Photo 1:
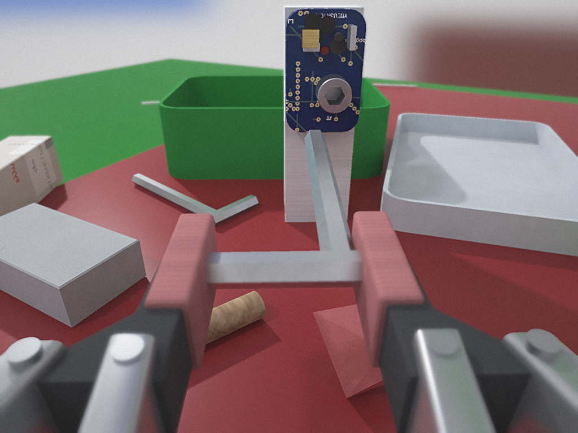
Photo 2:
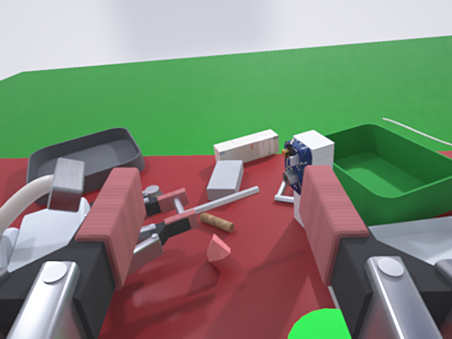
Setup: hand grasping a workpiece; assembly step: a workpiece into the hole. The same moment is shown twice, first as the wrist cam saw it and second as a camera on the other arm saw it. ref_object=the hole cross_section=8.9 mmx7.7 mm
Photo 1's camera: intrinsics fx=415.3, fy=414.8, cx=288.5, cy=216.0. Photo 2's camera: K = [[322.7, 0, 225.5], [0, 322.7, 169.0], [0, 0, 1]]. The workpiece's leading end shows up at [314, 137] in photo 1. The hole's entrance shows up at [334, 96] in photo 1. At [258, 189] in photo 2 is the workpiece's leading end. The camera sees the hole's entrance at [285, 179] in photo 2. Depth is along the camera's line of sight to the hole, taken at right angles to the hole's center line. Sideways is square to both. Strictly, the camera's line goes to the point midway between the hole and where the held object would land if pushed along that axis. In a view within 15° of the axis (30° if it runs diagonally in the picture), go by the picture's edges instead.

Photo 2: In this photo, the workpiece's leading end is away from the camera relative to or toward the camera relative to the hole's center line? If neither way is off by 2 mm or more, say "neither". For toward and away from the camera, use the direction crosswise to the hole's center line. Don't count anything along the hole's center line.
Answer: Away
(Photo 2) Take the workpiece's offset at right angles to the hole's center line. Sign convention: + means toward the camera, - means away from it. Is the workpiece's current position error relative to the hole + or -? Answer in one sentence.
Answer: The error is -.
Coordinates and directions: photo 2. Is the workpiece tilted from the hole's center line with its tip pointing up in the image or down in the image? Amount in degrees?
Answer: Up, 1 degree
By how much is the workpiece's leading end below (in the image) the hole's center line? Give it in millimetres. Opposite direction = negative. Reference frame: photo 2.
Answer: 2
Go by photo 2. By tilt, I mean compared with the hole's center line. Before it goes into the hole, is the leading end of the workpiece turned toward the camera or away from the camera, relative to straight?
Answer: toward
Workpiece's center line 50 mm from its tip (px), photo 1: [326, 198]
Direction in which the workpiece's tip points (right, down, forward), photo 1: [-0.02, -0.51, 0.86]
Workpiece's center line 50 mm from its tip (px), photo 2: [213, 205]
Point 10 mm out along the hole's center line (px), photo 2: [277, 181]
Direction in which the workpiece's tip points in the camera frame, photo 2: [0.93, -0.30, 0.21]
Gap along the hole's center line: 26 mm
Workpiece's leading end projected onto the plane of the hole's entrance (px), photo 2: [280, 182]
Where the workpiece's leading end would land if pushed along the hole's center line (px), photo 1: [309, 119]
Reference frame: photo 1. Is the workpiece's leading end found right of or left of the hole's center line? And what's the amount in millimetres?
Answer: Left, 14 mm
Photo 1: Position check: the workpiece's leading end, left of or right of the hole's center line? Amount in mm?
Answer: Left, 14 mm
